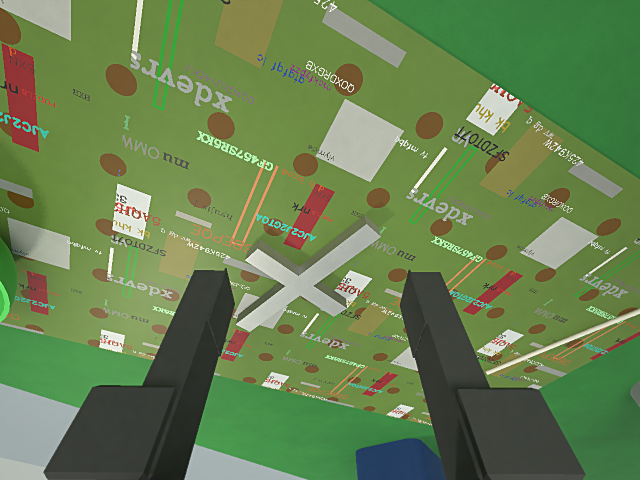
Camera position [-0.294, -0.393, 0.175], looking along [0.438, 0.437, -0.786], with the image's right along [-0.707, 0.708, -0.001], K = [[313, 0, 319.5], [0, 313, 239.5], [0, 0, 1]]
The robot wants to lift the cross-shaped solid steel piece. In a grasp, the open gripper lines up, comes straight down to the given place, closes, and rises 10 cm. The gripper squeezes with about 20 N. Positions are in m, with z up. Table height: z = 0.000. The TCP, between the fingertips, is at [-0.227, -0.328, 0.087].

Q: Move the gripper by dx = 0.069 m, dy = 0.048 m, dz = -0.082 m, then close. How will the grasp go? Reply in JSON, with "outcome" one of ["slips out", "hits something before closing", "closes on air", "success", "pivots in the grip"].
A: {"outcome": "success"}

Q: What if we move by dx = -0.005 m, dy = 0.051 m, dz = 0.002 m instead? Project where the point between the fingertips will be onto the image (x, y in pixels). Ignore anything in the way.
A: [404, 340]

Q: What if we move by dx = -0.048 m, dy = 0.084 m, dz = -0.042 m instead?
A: [484, 263]
